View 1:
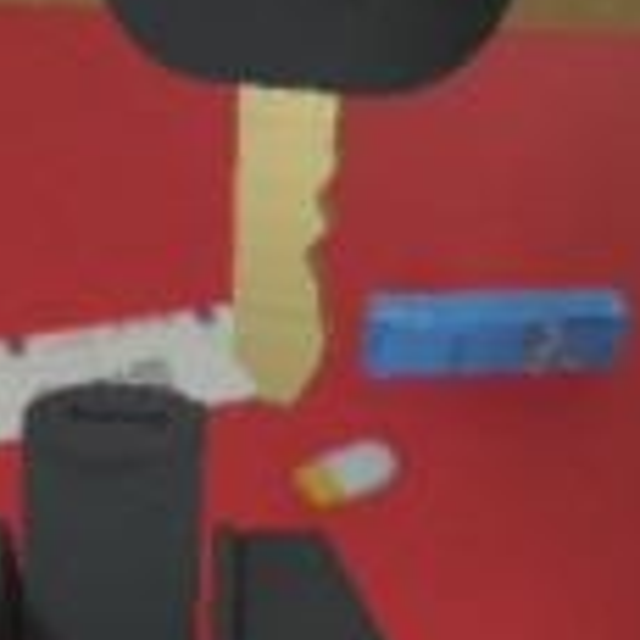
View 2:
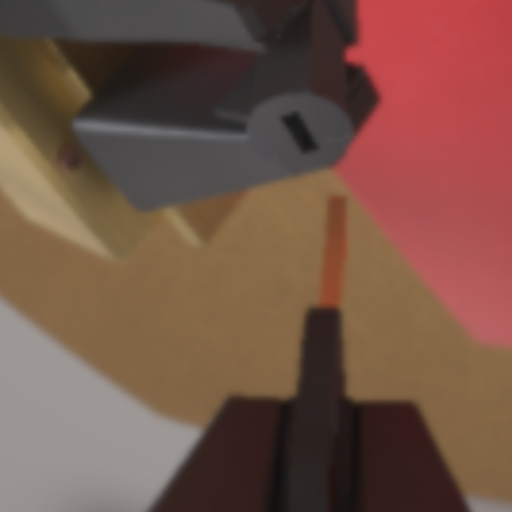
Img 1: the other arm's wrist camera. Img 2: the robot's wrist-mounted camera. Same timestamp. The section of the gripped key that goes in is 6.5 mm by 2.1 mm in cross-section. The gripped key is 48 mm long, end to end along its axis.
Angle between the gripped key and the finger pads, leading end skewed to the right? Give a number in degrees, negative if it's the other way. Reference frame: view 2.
0
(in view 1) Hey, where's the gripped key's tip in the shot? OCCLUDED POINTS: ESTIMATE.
[282, 395]
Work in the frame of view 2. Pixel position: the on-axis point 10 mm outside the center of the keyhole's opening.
[297, 195]
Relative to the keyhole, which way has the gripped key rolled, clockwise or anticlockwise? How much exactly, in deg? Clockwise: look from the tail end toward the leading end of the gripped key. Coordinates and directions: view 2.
Clockwise, 20°
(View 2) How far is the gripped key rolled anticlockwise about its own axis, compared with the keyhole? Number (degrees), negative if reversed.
-20
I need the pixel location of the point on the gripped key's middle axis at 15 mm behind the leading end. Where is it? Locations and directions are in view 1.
[292, 179]
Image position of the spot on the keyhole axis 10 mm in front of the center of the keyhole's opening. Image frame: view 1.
[118, 275]
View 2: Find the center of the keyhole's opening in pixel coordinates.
[300, 133]
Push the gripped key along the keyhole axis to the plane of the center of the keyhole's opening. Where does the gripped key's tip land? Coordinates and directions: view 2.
[338, 189]
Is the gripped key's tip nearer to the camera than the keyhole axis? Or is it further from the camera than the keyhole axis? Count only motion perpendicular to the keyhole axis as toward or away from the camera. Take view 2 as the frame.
Further
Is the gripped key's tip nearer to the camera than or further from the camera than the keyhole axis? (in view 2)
Further
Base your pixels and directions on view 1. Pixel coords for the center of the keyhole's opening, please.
[116, 416]
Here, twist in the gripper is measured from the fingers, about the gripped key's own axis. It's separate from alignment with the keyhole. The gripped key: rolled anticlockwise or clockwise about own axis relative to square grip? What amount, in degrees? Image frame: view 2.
0°
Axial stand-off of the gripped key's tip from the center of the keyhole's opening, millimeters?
1.8 mm
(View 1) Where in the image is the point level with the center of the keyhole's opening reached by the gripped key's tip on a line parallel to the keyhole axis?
[281, 419]
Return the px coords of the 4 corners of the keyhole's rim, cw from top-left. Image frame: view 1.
[67, 406], [168, 412], [165, 425], [63, 420]
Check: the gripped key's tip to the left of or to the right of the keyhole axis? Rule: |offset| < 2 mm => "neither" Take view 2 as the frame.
Right
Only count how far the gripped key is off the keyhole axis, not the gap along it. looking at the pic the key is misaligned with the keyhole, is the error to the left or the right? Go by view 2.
to the right
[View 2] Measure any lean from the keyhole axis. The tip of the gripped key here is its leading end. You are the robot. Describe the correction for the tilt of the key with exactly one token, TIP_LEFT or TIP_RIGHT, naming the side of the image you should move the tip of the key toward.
TIP_LEFT
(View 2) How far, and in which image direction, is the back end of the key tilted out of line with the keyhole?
3° to the left
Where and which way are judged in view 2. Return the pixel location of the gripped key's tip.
[339, 200]
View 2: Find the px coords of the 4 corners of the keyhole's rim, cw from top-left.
[279, 116], [297, 110], [320, 149], [302, 154]
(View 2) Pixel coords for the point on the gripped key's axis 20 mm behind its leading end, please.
[329, 336]
